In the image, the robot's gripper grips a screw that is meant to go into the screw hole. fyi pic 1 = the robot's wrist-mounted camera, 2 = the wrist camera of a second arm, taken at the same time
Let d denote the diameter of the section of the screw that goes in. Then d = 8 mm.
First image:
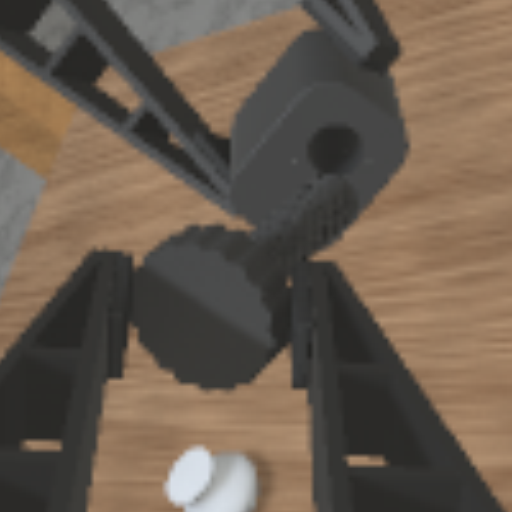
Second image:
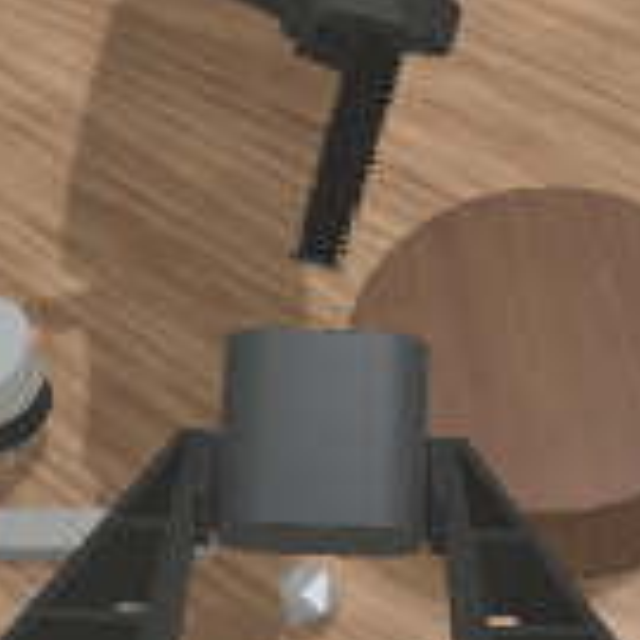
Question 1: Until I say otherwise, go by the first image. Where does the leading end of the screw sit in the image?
[332, 198]
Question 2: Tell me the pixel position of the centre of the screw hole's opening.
[335, 150]
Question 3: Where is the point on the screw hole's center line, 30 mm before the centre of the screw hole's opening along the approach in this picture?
[348, 244]
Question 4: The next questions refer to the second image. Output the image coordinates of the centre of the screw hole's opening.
[295, 353]
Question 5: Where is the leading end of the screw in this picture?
[315, 265]
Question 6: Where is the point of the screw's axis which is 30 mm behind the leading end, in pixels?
[376, 53]
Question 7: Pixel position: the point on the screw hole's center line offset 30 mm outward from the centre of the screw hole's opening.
[305, 151]
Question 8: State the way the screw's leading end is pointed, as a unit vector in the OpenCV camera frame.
[-0.27, 0.96, -0.01]
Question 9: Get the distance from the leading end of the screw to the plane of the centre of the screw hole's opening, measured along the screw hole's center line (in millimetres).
12.8 mm
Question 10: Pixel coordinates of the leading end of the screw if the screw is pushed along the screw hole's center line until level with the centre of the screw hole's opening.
[311, 354]
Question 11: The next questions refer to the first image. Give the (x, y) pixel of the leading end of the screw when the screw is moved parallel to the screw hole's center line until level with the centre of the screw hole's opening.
[327, 161]
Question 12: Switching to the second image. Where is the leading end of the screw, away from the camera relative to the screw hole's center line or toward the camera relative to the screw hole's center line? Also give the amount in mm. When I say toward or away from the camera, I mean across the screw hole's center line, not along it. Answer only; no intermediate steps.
away, 0.1 mm
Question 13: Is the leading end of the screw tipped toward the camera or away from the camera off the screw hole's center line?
away
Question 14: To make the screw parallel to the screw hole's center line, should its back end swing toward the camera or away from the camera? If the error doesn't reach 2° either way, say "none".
away
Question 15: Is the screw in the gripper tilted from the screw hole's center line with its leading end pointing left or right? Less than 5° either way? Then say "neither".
left
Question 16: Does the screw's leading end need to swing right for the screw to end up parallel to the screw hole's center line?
yes
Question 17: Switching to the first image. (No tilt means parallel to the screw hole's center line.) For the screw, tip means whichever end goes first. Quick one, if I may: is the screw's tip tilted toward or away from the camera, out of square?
Away
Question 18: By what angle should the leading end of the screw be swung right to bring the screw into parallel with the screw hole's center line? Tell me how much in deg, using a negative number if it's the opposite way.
-25
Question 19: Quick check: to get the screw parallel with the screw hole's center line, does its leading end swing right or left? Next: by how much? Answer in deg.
left, 25°
